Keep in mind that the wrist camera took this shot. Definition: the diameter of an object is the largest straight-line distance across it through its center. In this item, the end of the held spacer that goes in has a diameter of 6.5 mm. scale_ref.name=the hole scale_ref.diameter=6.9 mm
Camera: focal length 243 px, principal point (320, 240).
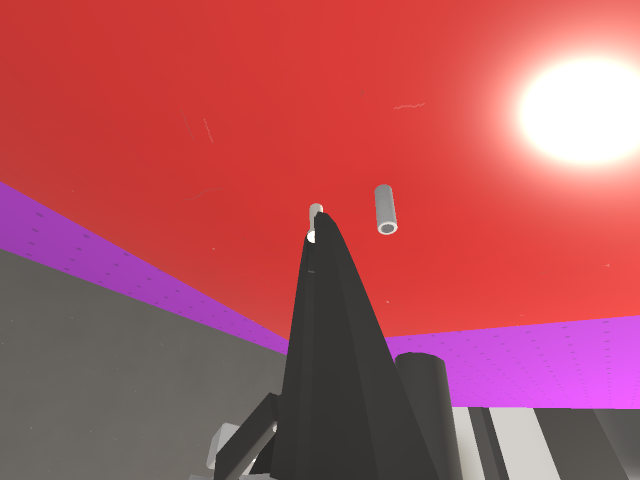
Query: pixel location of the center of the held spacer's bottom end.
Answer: (316, 208)

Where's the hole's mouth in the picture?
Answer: (387, 228)

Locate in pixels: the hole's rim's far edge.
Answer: (386, 233)

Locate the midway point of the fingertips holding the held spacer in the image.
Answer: (315, 224)

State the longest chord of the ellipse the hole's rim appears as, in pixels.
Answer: 13 px

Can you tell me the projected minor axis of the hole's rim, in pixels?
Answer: 9 px

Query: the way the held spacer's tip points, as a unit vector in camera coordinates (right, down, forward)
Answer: [-0.03, -0.76, 0.65]

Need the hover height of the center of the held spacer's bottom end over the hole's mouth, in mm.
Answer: 2.0 mm

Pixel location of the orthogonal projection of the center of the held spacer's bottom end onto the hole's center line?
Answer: (387, 231)

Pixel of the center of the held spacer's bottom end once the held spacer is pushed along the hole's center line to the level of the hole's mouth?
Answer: (316, 205)

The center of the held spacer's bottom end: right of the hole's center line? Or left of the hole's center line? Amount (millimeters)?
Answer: Left, 36.3 mm

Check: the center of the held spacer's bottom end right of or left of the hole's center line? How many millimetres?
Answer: Left, 36.3 mm

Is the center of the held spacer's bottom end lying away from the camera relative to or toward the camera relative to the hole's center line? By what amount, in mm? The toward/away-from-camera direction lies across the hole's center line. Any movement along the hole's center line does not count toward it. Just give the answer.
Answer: Toward, 16.8 mm

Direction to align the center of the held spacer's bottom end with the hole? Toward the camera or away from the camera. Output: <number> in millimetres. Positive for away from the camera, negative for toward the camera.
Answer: 16.8

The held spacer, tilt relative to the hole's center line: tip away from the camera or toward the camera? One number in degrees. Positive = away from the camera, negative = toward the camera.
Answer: 0

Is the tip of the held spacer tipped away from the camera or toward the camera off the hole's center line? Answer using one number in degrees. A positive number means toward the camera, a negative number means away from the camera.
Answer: 0

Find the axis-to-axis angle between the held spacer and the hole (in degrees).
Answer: 7 degrees
